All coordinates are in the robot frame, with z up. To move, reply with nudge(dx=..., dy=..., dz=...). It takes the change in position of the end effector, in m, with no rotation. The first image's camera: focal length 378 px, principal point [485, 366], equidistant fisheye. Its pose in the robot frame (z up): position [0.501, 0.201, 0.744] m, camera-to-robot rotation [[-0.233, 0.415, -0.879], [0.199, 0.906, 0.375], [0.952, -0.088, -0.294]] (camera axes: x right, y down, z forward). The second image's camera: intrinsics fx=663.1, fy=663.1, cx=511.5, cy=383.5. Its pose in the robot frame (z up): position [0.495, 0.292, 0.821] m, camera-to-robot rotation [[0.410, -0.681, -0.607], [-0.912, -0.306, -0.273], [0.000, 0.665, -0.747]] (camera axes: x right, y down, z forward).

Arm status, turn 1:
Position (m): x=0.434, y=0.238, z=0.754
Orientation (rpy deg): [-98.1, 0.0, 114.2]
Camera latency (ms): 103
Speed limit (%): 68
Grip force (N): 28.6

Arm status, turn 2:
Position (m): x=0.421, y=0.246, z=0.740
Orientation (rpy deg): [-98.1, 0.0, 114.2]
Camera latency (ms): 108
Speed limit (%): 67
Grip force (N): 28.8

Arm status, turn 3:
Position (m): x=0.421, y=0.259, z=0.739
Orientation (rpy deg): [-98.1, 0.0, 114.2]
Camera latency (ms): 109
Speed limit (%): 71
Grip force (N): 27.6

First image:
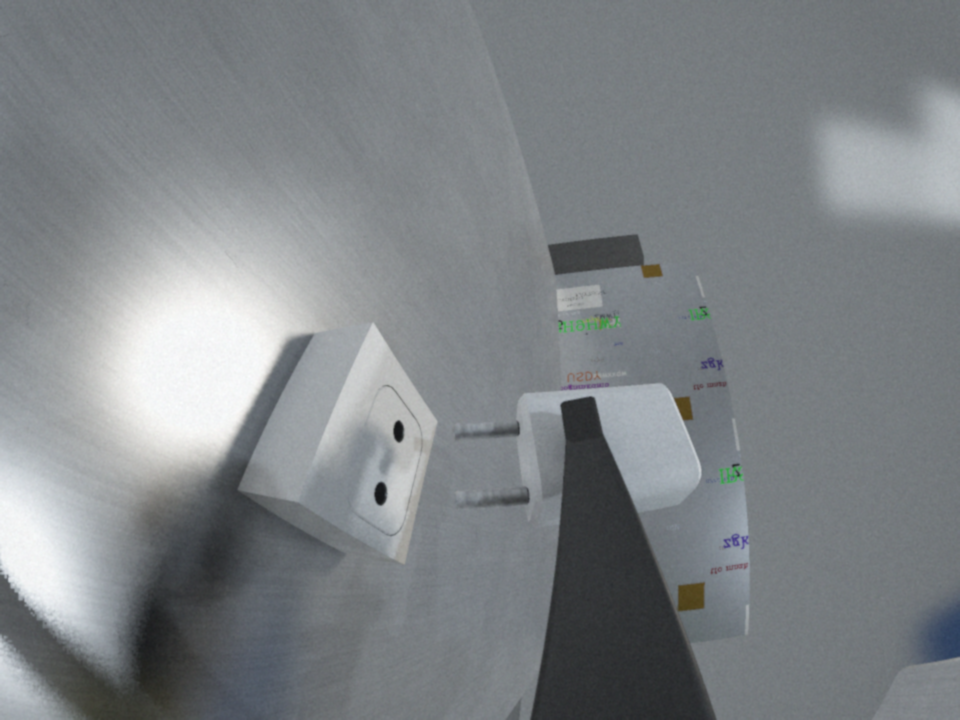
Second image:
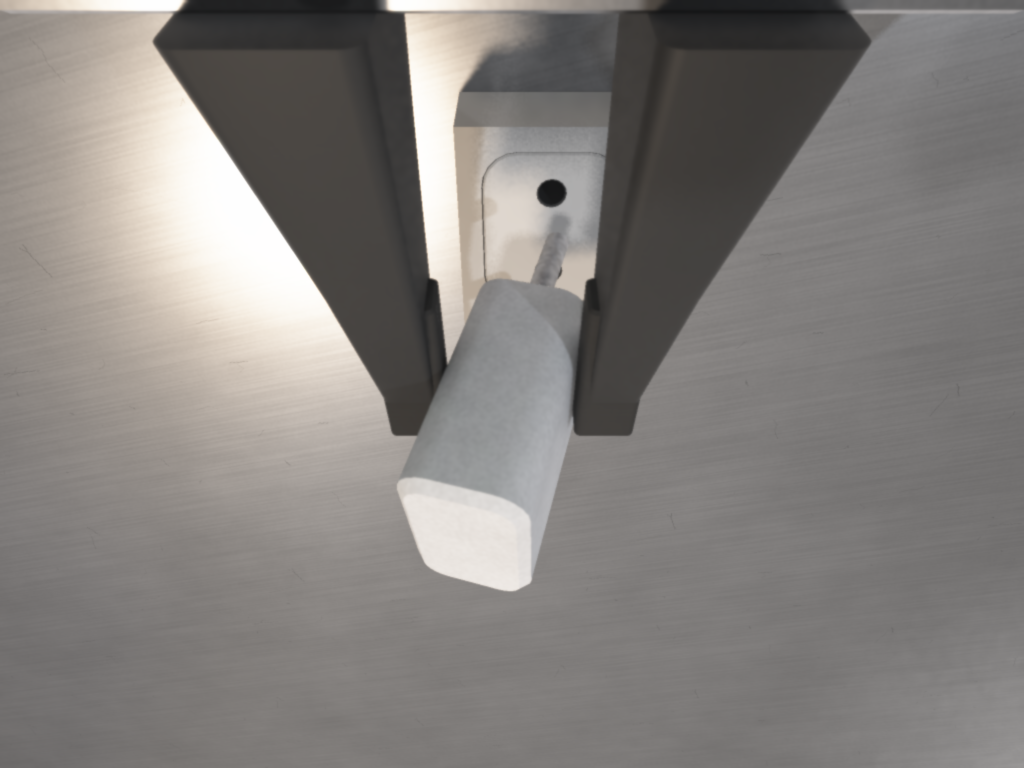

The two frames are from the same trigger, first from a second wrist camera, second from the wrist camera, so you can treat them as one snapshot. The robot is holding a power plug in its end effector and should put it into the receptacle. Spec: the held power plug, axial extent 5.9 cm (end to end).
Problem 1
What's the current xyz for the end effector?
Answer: x=0.421, y=0.259, z=0.739
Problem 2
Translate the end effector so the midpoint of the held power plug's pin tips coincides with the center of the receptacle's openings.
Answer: nudge(dx=-0.001, dy=0.000, dz=-0.019)
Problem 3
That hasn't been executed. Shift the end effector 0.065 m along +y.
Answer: nudge(dx=0.000, dy=0.065, dz=0.000)
